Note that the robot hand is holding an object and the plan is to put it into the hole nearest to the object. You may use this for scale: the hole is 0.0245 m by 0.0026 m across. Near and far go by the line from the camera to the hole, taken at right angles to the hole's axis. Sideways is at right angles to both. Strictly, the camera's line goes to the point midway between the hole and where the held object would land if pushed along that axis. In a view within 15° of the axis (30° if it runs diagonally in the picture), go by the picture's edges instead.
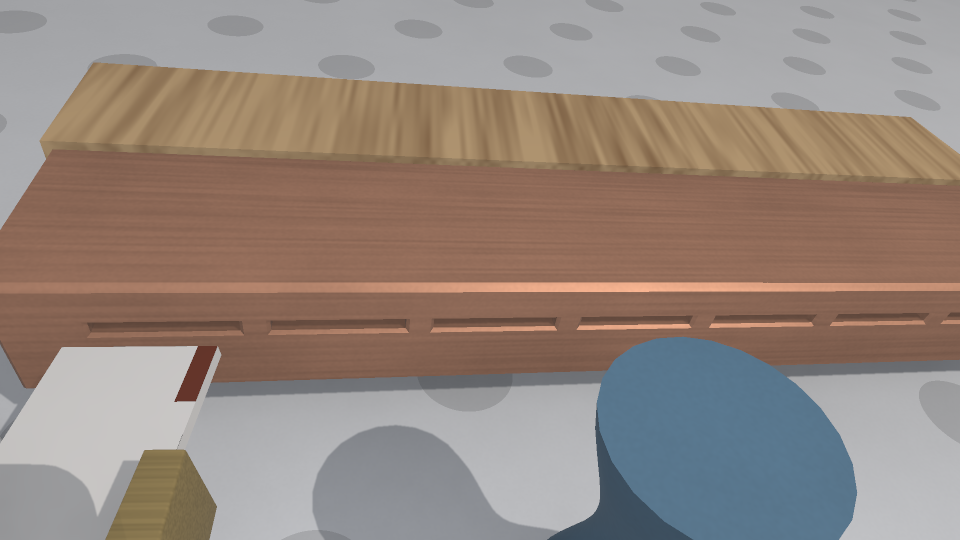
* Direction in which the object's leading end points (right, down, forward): [-0.02, -0.67, 0.74]
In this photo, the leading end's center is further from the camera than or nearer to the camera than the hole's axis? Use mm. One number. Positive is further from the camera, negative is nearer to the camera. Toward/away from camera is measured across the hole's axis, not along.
-5.7
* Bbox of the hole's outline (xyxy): [85, 323, 240, 335]
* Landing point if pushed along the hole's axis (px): [157, 304]
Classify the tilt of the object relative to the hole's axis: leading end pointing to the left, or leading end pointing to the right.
Right
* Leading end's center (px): [142, 350]
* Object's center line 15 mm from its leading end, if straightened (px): [117, 431]
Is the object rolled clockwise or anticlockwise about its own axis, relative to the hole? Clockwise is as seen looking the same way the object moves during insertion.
Anticlockwise
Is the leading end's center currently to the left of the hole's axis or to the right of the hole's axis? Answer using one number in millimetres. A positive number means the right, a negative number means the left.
-2.3
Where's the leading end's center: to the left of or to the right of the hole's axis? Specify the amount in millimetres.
2.3 mm left
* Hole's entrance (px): [165, 329]
